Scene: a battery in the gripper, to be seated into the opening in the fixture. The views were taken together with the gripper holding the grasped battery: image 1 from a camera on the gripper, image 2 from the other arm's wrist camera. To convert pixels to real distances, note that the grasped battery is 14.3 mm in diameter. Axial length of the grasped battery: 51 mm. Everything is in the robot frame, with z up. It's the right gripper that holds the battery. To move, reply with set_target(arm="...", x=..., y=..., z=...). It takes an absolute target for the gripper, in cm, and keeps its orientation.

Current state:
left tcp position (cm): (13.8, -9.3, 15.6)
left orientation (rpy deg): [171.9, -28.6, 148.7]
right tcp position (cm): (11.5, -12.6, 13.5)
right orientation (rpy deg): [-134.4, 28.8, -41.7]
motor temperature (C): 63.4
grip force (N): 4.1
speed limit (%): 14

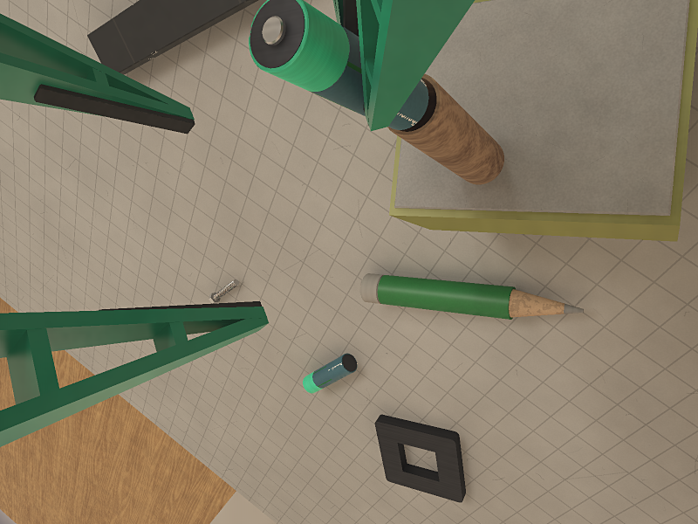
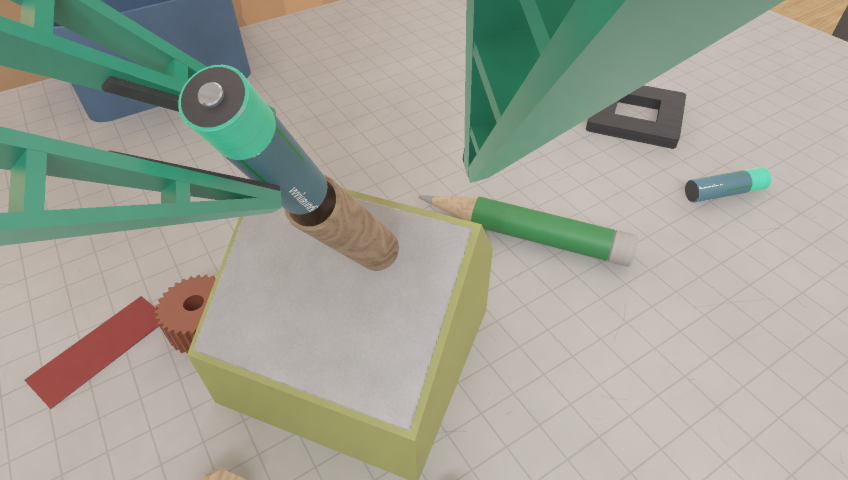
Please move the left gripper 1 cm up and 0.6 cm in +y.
set_target(arm="left", x=13.8, y=-8.7, z=16.6)
